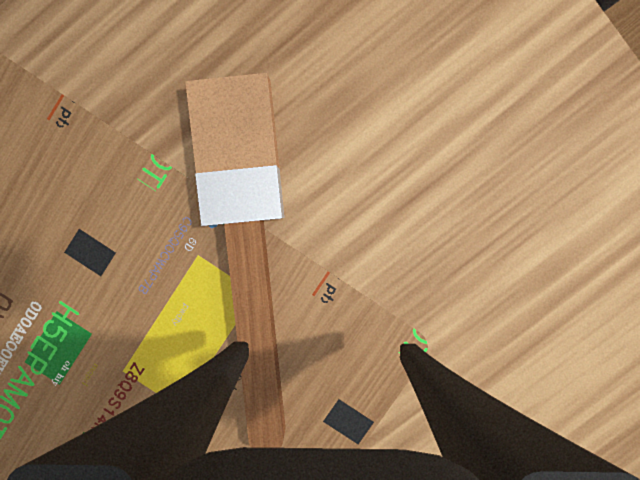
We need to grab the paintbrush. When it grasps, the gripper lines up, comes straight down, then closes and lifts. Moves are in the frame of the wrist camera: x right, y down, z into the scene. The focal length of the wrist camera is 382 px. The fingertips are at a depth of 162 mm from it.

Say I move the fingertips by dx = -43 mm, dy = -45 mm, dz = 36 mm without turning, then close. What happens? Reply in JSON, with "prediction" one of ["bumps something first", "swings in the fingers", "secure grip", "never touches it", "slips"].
{"prediction": "secure grip"}
